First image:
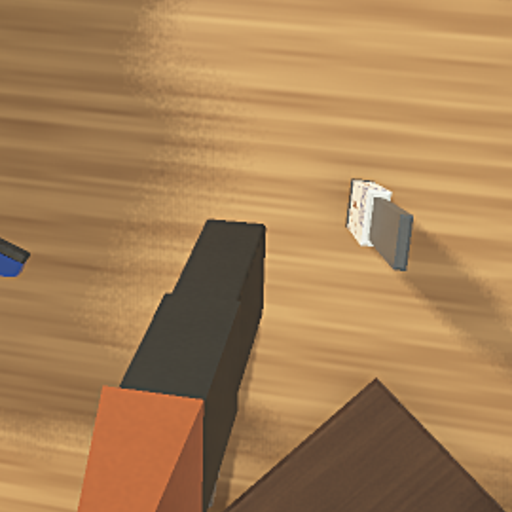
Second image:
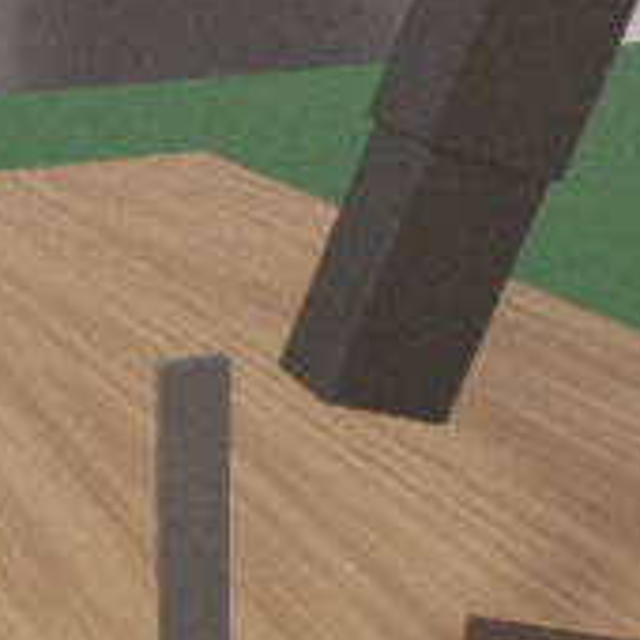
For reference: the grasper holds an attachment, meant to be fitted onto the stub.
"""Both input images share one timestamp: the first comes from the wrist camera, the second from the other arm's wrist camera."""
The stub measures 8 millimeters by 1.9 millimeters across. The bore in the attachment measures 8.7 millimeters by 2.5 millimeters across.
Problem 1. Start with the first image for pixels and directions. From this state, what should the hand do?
Swing the attachment's tail end 7° to the right and 19° toward the top of the picture, pivoting on its leading end. Twist it 3° clockwise, as seen from its tail end. Move the attachment 23.6 mm to the right and 3.7 mm toward the top of the picture. Then guide it straight on.
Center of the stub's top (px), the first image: [403, 243]
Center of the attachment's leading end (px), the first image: [234, 267]
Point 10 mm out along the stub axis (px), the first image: [411, 250]
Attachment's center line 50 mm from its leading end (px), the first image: [155, 471]
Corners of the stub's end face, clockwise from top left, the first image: [403, 218], [410, 218], [403, 268], [397, 267]
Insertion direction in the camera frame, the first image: [0.21, -0.05, 0.98]
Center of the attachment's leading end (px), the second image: [360, 396]
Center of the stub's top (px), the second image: [193, 357]
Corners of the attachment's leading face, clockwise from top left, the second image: [274, 365], [393, 389], [447, 428], [323, 405]
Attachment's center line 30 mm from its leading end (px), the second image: [485, 94]
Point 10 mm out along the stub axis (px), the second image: [193, 267]
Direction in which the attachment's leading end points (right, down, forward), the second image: [-0.32, 0.92, 0.21]
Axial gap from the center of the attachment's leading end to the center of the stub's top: 2.9 mm
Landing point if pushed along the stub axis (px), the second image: [359, 425]
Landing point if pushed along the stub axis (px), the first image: [235, 264]
